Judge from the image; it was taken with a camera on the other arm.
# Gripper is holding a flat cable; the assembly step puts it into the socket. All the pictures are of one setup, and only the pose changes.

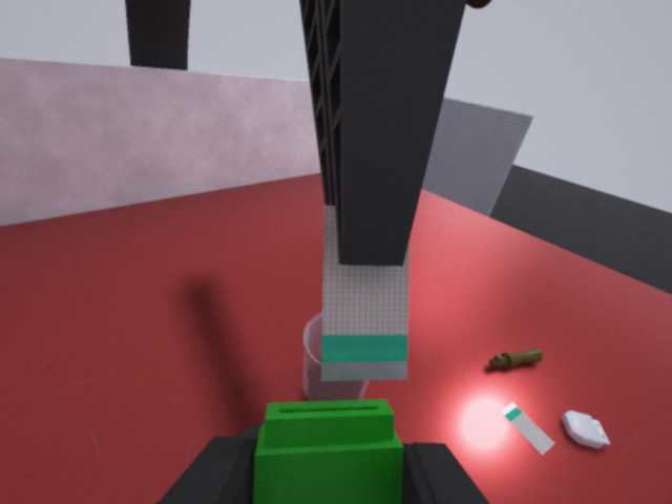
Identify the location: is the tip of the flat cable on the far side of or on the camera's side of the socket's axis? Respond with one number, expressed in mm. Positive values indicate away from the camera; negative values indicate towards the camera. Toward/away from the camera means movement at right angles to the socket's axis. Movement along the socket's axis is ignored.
+6
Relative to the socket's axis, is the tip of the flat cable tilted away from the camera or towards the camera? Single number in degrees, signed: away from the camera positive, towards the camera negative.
0
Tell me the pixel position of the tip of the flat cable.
(364, 379)
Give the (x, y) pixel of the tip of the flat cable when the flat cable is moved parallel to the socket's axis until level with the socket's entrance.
(364, 397)

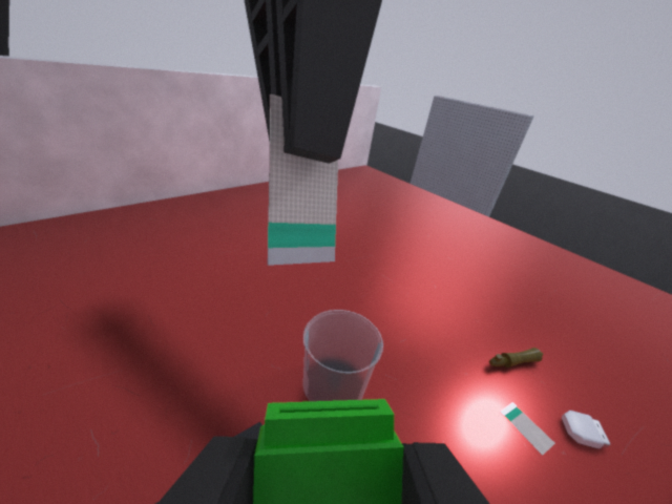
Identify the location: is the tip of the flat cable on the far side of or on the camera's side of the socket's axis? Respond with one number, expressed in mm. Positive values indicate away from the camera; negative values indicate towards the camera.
+15
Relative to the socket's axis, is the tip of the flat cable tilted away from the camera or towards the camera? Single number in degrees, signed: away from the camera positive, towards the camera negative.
+6
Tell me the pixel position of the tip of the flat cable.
(303, 263)
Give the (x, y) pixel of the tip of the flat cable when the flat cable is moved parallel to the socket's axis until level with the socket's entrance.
(300, 377)

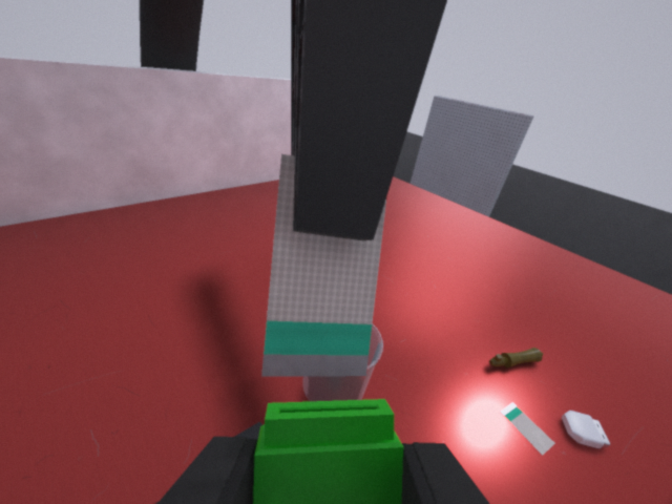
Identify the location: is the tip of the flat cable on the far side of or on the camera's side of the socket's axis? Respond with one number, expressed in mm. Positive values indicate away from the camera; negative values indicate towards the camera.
-6
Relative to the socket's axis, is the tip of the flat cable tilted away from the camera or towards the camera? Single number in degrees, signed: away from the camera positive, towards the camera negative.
+5
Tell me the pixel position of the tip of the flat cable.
(315, 375)
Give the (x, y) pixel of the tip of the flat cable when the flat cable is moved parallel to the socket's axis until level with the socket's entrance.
(314, 426)

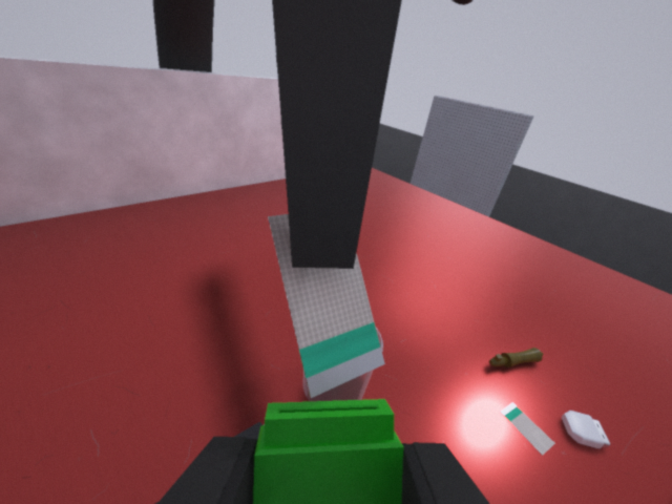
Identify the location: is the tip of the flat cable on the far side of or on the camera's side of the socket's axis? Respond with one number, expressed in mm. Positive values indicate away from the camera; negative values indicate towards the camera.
+5
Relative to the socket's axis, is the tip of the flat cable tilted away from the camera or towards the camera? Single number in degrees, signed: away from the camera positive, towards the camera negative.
-3
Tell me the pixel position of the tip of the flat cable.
(349, 379)
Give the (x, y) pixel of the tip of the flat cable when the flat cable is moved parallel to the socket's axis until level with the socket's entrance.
(349, 398)
